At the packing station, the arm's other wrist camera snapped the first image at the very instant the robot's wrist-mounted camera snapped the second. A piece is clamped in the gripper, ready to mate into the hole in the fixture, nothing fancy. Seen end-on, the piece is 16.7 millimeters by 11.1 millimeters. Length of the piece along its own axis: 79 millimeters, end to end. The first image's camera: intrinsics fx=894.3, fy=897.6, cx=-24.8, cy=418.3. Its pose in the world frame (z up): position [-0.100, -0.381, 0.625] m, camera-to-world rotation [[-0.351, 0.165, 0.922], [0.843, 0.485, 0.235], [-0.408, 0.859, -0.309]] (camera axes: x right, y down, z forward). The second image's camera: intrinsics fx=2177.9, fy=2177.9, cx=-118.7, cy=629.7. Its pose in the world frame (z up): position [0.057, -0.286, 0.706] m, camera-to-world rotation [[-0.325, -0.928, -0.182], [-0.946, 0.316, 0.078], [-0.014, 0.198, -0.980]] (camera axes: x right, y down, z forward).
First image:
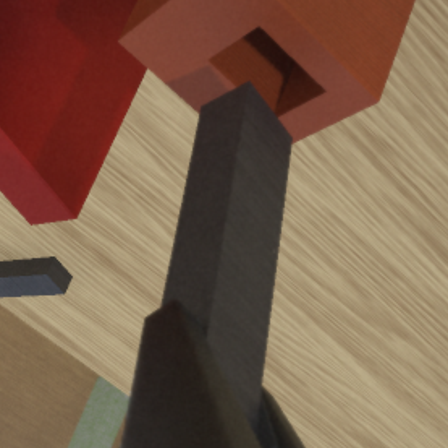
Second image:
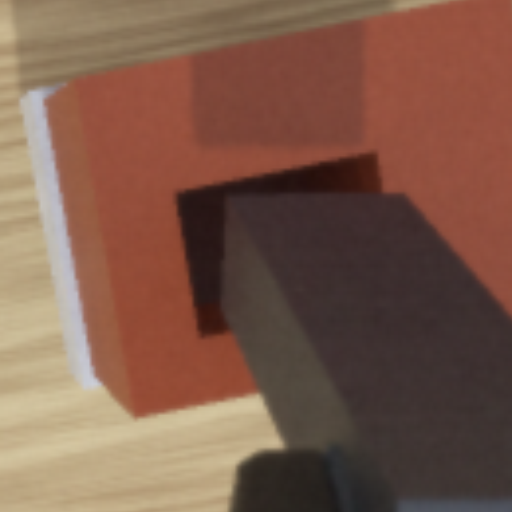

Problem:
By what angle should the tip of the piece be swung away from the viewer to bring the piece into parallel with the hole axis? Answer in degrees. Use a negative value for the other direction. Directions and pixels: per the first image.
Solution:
-10
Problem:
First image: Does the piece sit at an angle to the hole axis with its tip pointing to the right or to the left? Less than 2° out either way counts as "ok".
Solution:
left
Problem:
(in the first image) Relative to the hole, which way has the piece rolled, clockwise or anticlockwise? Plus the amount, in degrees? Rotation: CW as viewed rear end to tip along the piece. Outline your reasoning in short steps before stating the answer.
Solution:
Across its tip, its midline runs from (223, 133) to (271, 109)
Matched to the hole, that would run from (226, 136) to (268, 106)
So it's rolled about 11° clockwise
Answer: 11° clockwise
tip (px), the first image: (247, 121)
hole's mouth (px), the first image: (266, 75)
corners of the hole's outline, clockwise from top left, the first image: (207, 60), (259, 25), (326, 91), (272, 120)
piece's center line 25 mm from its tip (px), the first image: (232, 209)
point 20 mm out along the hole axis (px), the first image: (235, 148)
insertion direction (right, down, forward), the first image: [0.41, -0.86, 0.31]
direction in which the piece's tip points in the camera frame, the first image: [0.26, -0.83, 0.49]
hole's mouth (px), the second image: (287, 245)
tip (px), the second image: (311, 250)
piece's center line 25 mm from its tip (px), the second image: (360, 327)
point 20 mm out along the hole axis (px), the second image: (323, 251)
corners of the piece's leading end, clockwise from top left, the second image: (226, 194), (404, 192), (394, 306), (220, 308)
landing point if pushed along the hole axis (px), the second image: (288, 247)
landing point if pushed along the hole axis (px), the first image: (266, 74)
